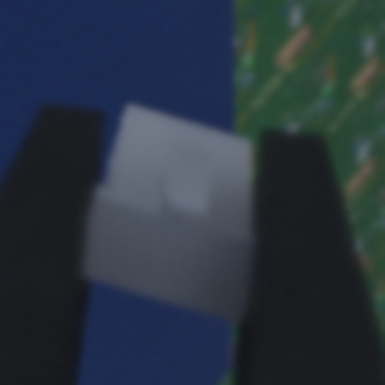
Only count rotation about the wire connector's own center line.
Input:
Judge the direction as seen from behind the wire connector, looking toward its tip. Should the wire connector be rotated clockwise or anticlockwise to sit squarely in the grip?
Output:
Anticlockwise
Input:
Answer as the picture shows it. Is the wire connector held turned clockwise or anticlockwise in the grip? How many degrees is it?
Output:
11° clockwise
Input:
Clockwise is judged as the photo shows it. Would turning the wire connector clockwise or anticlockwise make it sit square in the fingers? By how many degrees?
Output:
11° anticlockwise
